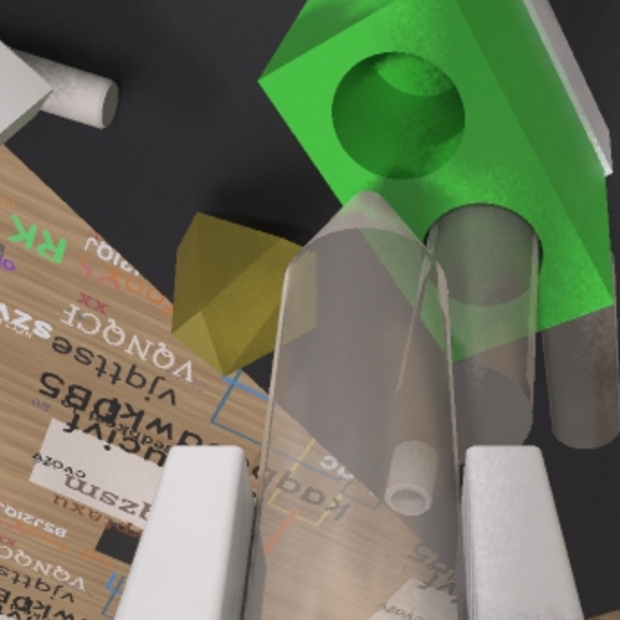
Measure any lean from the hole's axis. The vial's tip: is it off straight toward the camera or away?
Toward, by 3°.
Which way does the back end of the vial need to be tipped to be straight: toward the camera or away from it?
The back end needs to be tipped toward the camera.
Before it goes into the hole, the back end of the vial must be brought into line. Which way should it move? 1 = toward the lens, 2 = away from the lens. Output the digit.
1
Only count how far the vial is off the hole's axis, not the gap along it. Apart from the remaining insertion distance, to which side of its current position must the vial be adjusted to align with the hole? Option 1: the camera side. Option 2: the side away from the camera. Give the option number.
2
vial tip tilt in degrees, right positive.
-9
